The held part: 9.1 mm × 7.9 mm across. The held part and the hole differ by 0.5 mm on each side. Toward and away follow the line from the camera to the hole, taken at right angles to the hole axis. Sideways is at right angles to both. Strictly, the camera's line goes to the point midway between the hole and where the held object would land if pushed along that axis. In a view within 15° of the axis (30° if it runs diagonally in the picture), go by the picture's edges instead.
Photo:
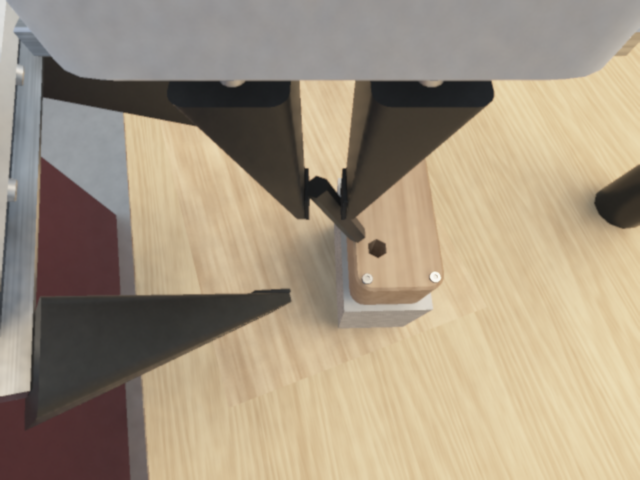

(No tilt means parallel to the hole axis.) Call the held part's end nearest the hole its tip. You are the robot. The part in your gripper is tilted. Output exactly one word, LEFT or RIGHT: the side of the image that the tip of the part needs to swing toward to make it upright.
LEFT
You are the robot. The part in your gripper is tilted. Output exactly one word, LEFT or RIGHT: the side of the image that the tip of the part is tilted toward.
RIGHT
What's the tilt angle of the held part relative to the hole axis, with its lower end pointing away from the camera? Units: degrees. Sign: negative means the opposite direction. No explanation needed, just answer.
10
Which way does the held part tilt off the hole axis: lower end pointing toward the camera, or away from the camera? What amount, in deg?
Away, 10°
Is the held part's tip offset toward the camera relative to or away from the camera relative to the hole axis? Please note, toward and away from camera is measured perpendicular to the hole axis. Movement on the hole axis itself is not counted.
Away
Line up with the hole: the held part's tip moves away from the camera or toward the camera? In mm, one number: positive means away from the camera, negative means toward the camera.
-2.6
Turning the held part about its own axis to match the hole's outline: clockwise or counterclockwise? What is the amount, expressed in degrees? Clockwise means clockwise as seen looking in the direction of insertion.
Counterclockwise, 1°
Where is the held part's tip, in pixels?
(357, 234)
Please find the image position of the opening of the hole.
(377, 248)
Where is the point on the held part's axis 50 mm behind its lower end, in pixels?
(318, 189)
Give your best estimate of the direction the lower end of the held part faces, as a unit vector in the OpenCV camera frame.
[0.37, 0.30, 0.88]
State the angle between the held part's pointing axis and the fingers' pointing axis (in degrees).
22°
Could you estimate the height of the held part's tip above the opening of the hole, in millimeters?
2.6 mm
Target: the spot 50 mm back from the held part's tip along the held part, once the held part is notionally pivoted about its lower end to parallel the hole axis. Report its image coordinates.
(371, 180)
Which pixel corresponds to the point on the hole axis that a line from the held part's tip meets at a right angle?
(378, 246)
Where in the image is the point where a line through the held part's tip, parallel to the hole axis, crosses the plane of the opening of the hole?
(356, 236)
